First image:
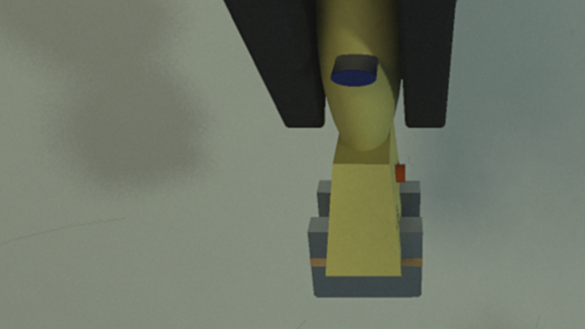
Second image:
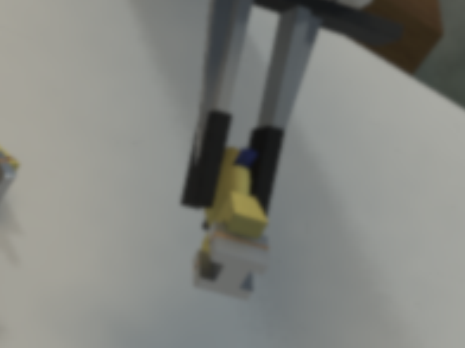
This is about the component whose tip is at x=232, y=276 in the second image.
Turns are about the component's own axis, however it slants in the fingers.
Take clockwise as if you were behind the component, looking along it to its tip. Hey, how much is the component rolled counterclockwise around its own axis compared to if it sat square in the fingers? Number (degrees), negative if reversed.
+2
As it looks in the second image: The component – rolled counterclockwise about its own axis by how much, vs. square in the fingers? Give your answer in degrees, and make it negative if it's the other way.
-2
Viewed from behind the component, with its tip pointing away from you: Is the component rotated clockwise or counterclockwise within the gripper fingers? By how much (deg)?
Counterclockwise, 2°
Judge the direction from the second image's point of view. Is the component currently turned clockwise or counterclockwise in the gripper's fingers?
Clockwise
